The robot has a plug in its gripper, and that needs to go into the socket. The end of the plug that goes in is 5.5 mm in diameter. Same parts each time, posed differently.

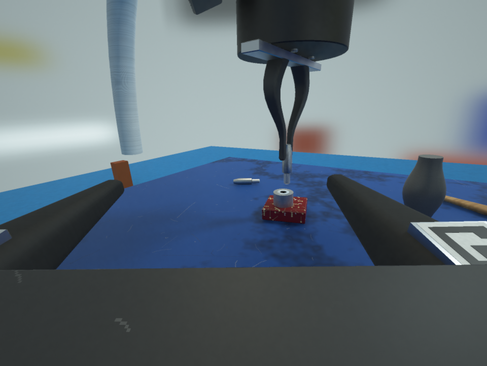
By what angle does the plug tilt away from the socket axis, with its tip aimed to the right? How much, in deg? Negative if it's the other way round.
0
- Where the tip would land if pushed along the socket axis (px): (286, 191)
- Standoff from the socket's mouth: 0.0079 m

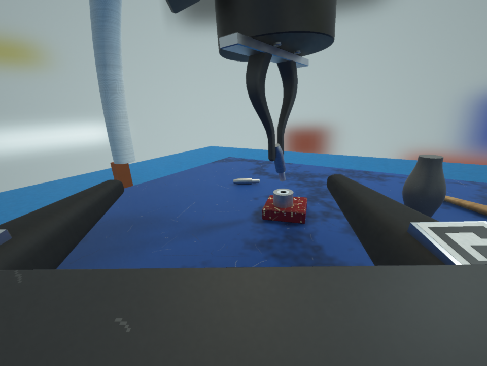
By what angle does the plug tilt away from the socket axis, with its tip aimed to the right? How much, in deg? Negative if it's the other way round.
9
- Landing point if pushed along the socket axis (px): (282, 192)
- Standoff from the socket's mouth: 0.0117 m

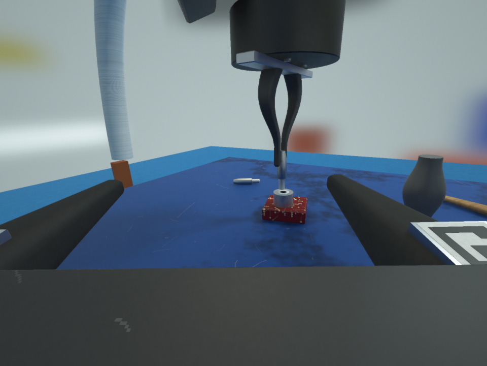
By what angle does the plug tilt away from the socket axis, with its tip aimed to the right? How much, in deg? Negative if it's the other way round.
0
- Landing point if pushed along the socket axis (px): (281, 191)
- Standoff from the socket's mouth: 0.0024 m

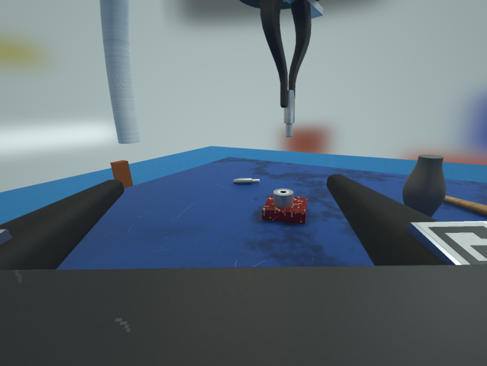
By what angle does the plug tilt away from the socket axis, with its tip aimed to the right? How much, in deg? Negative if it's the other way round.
0
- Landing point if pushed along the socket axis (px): (288, 193)
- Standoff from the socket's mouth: 0.0510 m

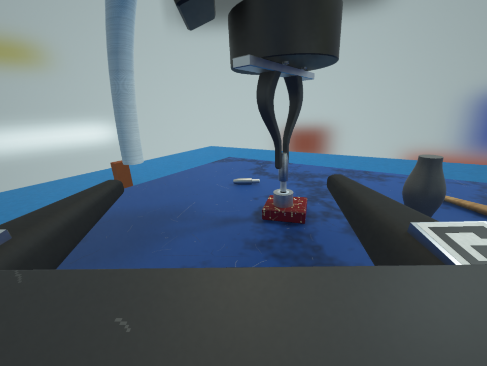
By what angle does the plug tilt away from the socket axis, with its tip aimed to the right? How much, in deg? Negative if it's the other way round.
0
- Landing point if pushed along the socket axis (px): (283, 192)
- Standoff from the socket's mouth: 0.0005 m

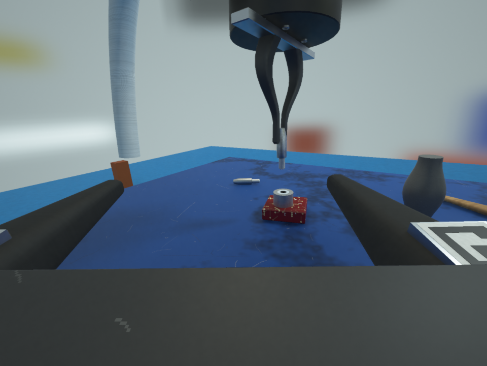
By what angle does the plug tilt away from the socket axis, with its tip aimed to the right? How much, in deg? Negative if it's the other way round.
1
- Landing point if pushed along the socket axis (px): (281, 191)
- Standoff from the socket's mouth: 0.0220 m

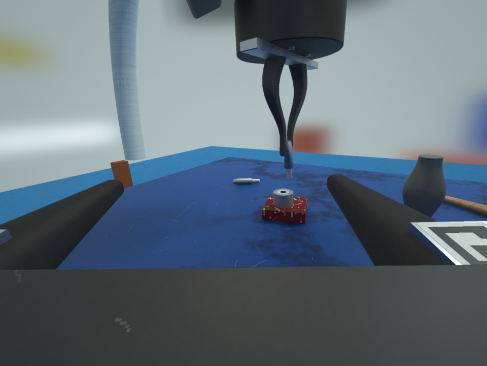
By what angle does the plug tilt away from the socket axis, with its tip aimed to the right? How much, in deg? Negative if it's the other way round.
3
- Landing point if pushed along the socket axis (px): (289, 188)
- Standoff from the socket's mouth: 0.0107 m

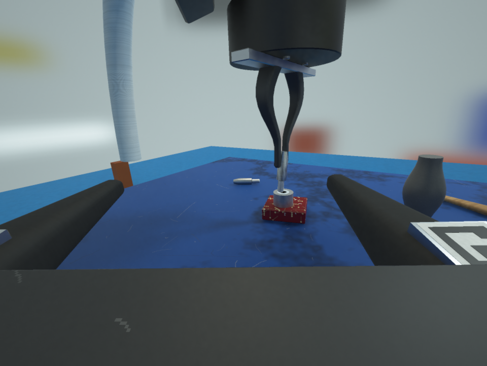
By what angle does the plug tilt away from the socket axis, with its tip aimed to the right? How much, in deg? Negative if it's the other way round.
-5
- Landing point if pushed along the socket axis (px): (280, 194)
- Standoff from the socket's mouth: 0.0030 m
